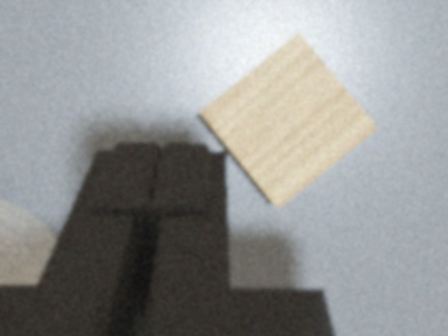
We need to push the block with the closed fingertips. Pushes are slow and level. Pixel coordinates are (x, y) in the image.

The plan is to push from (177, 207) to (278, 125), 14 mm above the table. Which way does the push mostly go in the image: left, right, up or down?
right

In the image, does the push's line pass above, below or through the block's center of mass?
Through it

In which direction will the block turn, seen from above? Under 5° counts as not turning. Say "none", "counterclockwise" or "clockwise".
none
